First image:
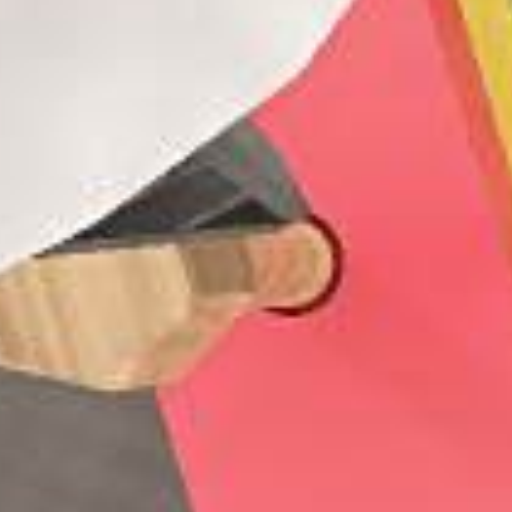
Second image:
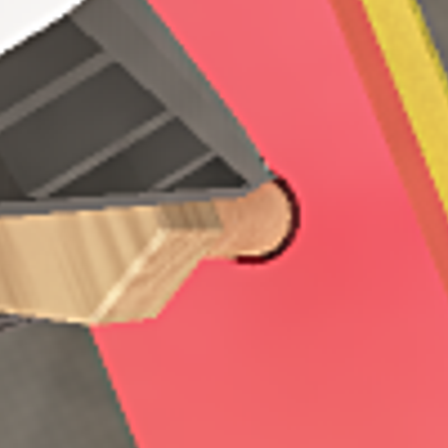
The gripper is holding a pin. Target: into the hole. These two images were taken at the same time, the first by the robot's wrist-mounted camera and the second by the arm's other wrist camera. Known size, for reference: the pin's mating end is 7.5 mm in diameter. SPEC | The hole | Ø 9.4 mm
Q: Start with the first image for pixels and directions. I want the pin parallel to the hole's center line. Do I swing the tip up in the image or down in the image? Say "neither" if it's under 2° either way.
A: neither
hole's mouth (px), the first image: (290, 262)
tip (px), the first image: (289, 262)
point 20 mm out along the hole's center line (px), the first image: (182, 264)
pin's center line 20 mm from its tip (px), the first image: (181, 264)
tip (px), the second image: (250, 215)
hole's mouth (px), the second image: (251, 215)
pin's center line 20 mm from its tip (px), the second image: (150, 214)
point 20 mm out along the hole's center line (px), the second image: (150, 214)
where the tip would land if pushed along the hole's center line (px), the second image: (251, 215)
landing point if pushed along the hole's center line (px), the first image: (290, 262)
